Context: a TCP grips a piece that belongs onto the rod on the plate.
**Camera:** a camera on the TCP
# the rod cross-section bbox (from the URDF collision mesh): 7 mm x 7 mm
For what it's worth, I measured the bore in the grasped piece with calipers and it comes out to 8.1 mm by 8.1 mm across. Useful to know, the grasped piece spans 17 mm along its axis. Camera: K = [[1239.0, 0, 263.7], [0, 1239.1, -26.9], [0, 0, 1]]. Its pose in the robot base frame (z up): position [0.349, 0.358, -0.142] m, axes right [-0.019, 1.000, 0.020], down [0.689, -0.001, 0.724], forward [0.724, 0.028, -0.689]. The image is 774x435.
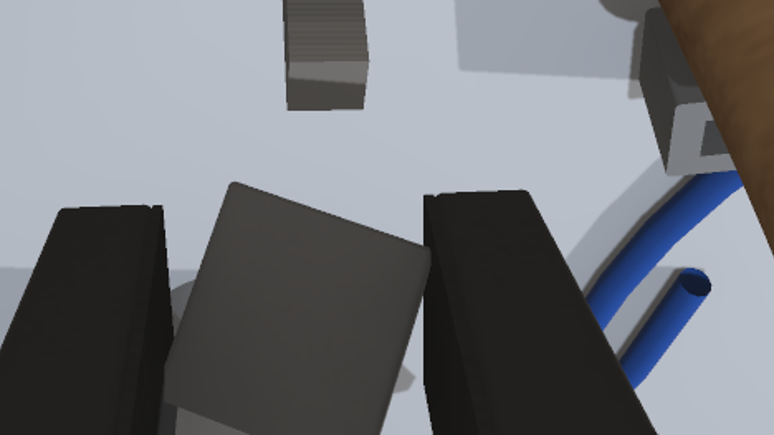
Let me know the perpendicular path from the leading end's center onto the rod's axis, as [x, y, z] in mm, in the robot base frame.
[-0.1, 0.0, 0.0]

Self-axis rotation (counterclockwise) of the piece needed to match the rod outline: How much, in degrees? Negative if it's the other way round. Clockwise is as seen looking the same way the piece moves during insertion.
-3

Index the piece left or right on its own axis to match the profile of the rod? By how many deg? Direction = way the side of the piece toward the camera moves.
Right, 3°

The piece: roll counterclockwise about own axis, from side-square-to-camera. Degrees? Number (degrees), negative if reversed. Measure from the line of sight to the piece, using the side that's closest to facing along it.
5

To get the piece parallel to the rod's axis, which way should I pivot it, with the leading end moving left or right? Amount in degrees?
Left, 22°

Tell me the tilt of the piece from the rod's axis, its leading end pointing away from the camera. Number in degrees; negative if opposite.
-27

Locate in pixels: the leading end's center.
[336, 225]

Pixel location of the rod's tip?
[327, 86]

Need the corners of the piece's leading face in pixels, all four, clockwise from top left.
[229, 178], [435, 249], [432, 266], [254, 205]

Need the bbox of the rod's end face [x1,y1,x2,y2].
[286, 61, 369, 110]

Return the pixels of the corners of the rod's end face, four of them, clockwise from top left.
[289, 61], [369, 61], [363, 110], [286, 110]

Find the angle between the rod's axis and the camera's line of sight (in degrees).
52°

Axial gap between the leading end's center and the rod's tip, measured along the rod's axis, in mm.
14 mm

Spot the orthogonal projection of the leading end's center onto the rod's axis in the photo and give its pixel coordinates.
[336, 224]

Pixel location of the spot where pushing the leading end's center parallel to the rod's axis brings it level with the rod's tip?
[327, 87]
